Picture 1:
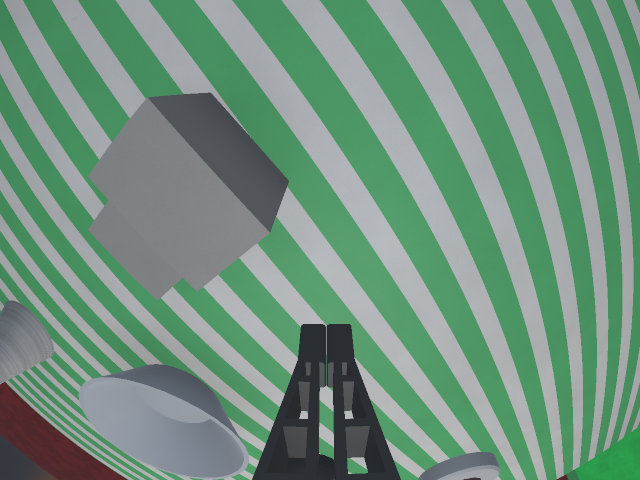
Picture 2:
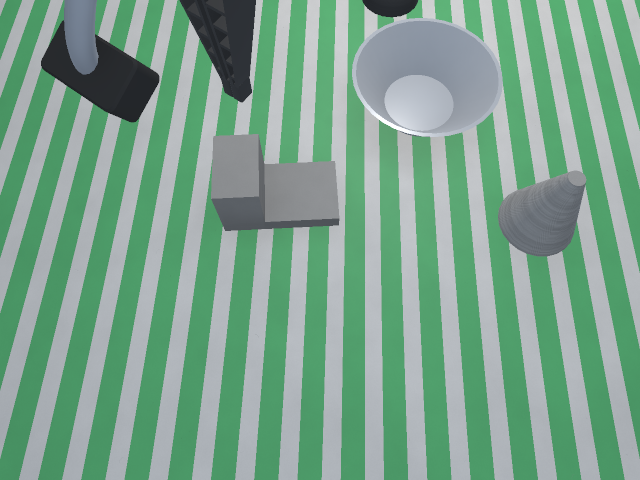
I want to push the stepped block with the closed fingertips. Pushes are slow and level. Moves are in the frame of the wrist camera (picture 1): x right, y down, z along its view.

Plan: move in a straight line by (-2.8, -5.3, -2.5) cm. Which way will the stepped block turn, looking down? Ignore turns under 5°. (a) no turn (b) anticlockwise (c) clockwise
b

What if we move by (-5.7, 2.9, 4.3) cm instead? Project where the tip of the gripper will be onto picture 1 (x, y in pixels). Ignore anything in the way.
(220, 360)

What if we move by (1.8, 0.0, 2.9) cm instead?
(362, 319)
